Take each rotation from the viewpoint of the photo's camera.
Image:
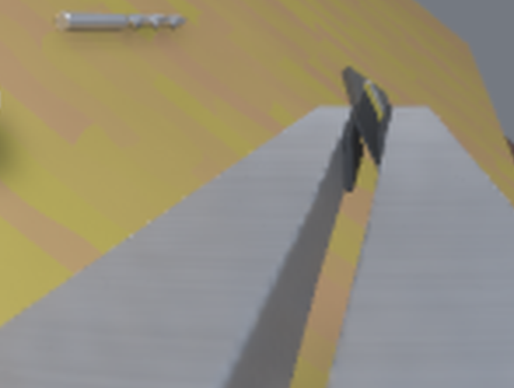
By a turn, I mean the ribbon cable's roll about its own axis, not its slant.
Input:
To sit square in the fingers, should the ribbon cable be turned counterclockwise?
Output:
no
